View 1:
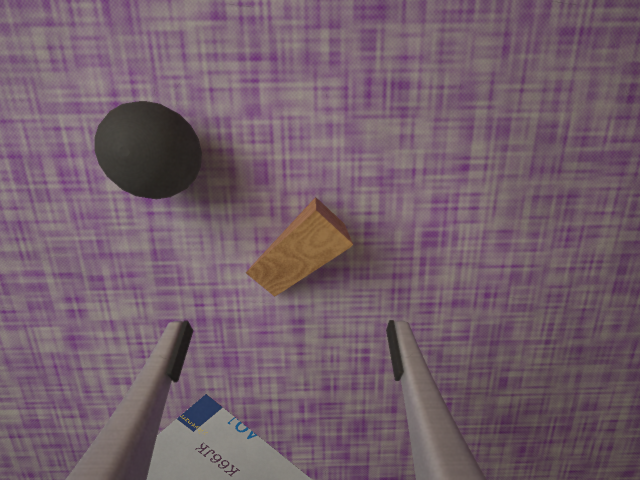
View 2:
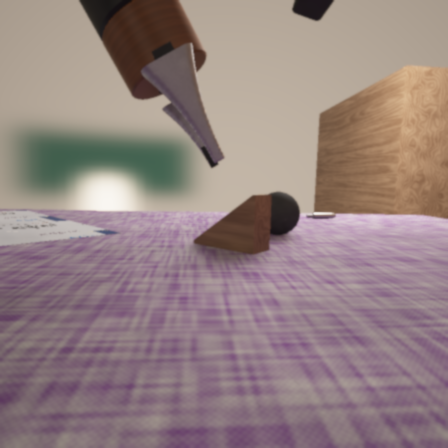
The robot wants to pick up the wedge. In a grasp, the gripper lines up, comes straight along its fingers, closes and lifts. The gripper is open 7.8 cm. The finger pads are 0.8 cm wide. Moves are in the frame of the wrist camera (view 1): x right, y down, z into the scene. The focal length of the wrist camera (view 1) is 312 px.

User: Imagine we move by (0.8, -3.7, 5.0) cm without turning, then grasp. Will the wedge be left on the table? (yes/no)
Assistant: no

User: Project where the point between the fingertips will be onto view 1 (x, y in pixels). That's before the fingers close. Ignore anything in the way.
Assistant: (312, 234)
